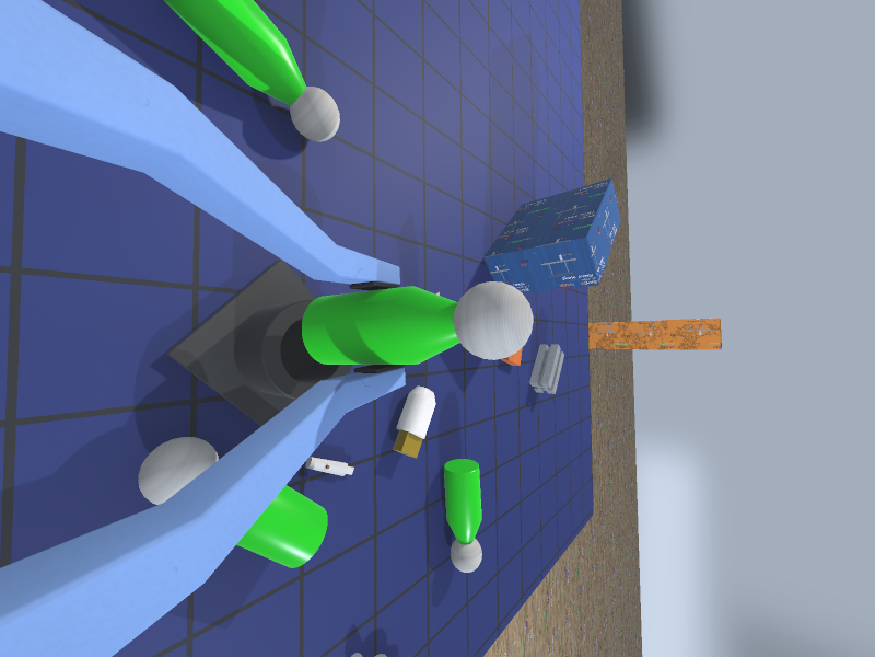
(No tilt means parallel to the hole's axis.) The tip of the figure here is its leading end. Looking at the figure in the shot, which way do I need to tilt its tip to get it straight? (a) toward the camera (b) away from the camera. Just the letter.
b

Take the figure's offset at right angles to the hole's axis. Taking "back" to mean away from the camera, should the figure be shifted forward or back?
back

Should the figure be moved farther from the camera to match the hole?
Yes

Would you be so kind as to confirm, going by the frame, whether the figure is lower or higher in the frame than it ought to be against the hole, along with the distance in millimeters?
Higher, 7.4 mm
